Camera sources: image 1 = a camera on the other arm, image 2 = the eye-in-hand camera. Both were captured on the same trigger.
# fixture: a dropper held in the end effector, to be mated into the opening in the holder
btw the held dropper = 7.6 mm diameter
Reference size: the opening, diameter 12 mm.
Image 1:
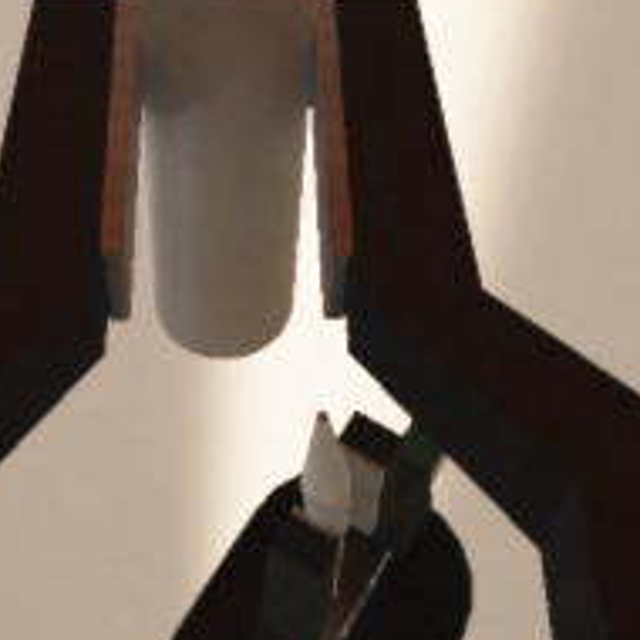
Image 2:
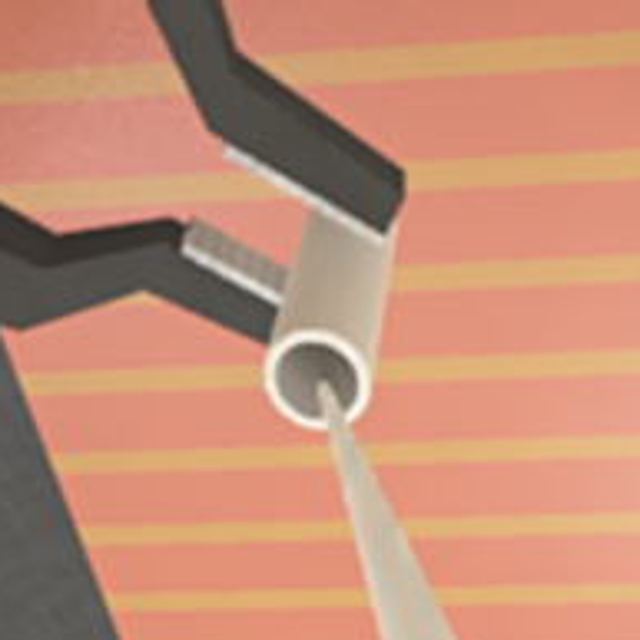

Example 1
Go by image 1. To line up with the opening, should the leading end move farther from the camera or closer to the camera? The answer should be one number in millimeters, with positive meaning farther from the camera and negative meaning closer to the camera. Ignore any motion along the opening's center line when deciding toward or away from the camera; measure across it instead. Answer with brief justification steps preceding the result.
Image 1: leading end at (322, 416), opening at (224, 299)
Image 2: leading end at (323, 387), opening at (317, 381)
Let g be the gap along the axis, d the offset away from image 1's camera, and s the offset to the right in image 1
s ≈ 11.7 mm
In image 1 it looks 13.4 mm out along the axis: 0.54 g - 0.84 d + 0.06 s = 13.4
In image 2 it looks 0.8 mm across the axis (right is positive): 0.99 d + 0.15 s = 0.8
Solving: g = 22.0 mm, d = -1.0 mm
So: +1.0

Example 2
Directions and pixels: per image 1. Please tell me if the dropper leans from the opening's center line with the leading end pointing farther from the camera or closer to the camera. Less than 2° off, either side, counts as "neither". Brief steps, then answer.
Leading end at (322, 416)
50 mm back along its center line: (325, 477)
If it were straight, that would be at (302, 583)
The difference has a component of 100.4 px farther from the camera
At about 6.63 px/mm, that's 100.4 / 6.63 = 15.1 mm
Its tail end leans asin(15.1 / 50) = 18° that way, so its leading end points closer to the camera
So: Closer

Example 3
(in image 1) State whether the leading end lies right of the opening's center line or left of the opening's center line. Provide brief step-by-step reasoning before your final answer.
Leading end at (322, 416), opening at (224, 299)
Gap along the axis ≈ 22.1 mm
Pushed straight in, it lands at (334, 315)
Its miss has a component of 110.9 px right
Scale that way ≈ 9.48 px/mm
Offset = 110.9 / 9.48 = 11.7 mm
So: Right
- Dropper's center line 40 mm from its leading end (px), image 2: (401, 597)
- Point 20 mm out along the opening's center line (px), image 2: (300, 457)
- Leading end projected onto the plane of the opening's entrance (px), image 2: (340, 305)
